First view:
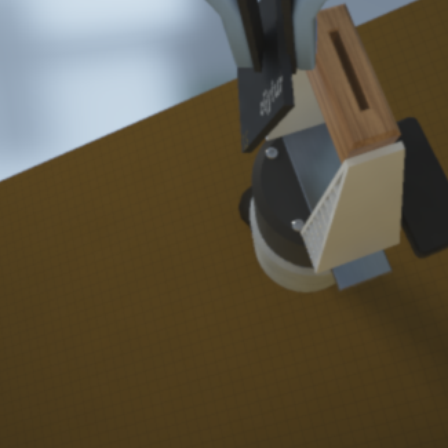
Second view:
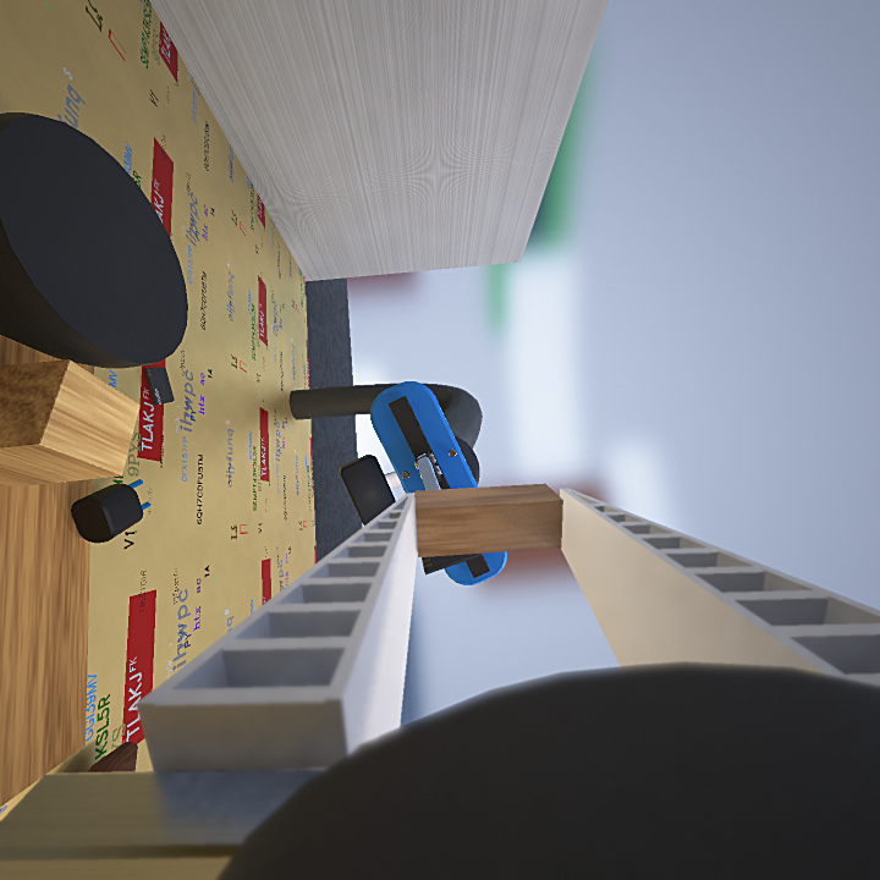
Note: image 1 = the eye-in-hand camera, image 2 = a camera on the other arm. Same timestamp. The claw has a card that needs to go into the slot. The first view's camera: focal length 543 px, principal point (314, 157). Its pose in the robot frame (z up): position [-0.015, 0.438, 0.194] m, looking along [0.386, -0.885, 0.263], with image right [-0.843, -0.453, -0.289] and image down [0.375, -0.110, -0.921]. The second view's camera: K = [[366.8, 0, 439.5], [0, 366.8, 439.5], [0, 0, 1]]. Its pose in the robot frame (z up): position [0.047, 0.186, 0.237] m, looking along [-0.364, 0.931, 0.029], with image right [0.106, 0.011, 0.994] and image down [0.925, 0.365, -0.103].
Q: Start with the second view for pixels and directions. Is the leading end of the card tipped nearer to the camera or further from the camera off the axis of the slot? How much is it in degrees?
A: 13.6° further
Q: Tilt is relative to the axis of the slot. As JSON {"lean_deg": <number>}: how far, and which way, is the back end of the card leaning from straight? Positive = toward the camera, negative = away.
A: {"lean_deg": 13.6}
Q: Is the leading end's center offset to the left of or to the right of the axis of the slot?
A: Left
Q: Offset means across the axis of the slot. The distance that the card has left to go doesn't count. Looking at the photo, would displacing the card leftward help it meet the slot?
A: No
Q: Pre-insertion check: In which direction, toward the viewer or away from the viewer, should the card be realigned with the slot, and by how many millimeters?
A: Toward the viewer, 29.4 mm
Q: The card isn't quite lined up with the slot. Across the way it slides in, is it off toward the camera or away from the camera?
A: away
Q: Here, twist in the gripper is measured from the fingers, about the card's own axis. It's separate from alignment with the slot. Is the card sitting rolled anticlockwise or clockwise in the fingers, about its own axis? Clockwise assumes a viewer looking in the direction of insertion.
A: Anticlockwise
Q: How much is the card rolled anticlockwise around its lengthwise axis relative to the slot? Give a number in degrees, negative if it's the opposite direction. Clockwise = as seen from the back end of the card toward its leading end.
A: -14.2
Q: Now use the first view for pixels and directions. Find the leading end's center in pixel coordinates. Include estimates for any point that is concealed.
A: (243, 100)
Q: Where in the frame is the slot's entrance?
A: (349, 68)
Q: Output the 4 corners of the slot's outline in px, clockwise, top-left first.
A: (329, 31), (338, 29), (370, 107), (361, 110)
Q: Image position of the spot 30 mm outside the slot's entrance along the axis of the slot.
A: (370, 8)
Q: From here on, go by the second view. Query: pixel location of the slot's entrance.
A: (482, 505)
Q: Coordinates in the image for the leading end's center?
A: (453, 563)
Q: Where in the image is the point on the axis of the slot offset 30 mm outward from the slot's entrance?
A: (469, 477)
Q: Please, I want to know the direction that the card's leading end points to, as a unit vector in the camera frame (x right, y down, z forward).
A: [0.19, 0.40, -0.90]
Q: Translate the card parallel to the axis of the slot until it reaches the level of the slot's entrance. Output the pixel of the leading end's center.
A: (459, 595)
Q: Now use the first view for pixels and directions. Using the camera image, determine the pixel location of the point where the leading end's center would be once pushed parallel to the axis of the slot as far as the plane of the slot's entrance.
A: (245, 131)
